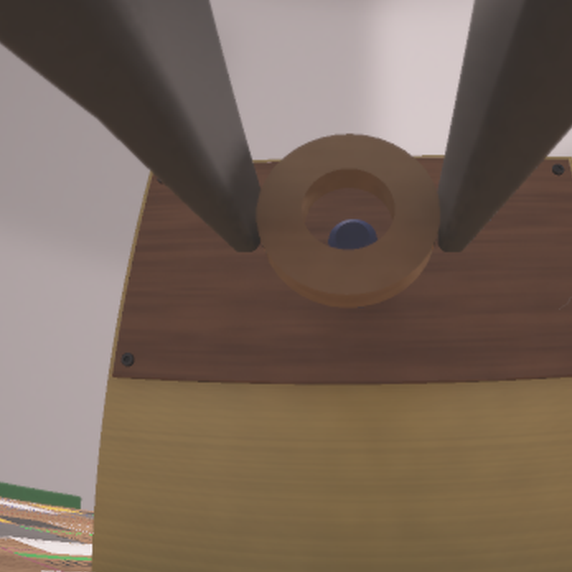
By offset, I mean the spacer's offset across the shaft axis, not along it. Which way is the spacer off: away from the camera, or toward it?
toward

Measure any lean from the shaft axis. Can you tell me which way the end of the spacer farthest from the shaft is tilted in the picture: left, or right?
Right

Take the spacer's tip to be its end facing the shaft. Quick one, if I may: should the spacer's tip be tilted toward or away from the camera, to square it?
Toward

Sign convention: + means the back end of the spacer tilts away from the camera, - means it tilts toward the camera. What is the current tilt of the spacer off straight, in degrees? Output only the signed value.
-3
